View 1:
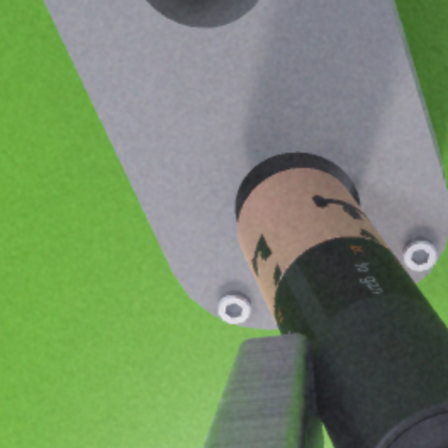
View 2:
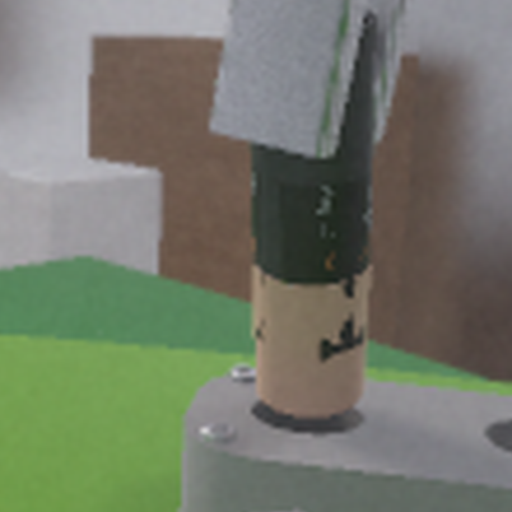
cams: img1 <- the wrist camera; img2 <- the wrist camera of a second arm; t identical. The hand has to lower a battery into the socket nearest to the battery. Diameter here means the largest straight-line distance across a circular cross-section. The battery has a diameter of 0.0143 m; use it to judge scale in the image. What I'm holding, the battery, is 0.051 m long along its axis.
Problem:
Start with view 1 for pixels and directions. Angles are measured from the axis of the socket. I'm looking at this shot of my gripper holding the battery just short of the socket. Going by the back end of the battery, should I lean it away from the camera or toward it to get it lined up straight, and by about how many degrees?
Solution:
Away from the camera, 4°

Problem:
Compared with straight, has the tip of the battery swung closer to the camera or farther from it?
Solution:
farther

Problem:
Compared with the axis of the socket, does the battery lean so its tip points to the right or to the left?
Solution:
left

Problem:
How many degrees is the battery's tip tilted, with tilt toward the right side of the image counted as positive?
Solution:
-15°
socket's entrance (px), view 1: [298, 210]
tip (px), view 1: [296, 223]
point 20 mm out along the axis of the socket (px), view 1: [293, 296]
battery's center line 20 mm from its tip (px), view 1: [343, 303]
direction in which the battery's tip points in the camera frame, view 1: [-0.30, -0.48, 0.83]
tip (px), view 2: [310, 388]
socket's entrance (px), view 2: [307, 413]
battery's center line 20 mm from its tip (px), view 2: [311, 251]
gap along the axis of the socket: 3.5 mm
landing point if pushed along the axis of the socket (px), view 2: [308, 413]
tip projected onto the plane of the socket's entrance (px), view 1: [297, 210]
